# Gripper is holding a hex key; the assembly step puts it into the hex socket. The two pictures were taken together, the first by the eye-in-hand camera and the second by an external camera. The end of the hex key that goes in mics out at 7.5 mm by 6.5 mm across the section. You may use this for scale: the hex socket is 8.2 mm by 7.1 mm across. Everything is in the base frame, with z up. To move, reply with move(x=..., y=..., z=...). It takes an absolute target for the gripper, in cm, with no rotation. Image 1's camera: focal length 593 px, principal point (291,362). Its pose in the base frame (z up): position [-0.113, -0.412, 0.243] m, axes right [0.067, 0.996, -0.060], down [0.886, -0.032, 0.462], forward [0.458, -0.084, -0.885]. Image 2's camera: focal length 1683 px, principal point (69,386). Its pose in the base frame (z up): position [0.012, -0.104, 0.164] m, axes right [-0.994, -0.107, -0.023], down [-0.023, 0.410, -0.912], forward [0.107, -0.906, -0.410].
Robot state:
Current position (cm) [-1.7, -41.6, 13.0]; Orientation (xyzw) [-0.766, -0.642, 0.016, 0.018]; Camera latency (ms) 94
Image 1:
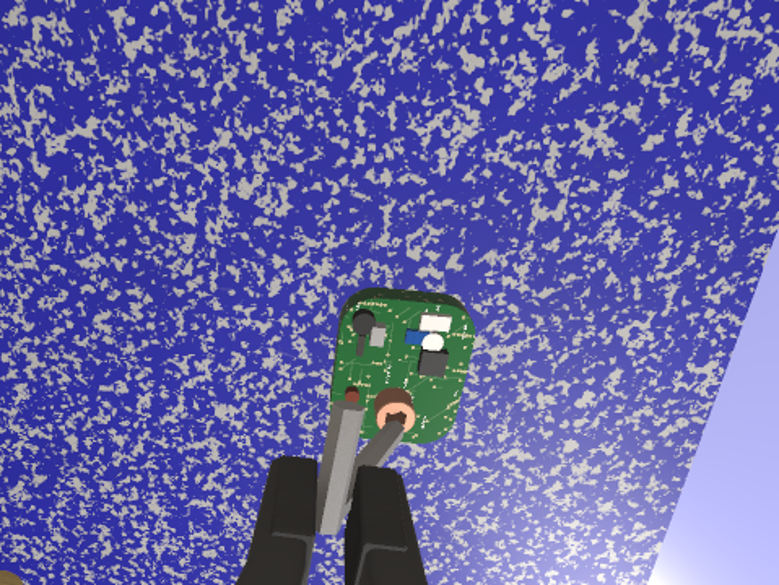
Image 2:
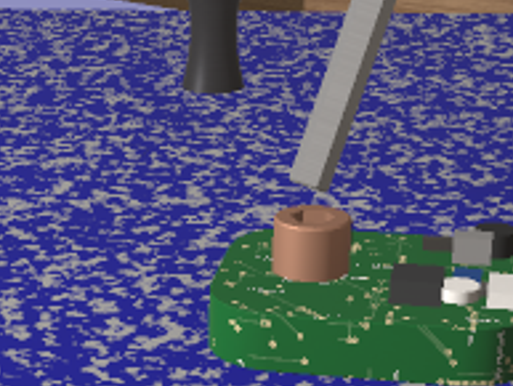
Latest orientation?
[-0.766, -0.642, 0.016, 0.018]
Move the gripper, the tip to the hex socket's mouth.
move(x=-1.8, y=-41.5, z=12.5)
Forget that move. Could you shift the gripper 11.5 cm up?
move(x=-1.7, y=-41.6, z=24.5)
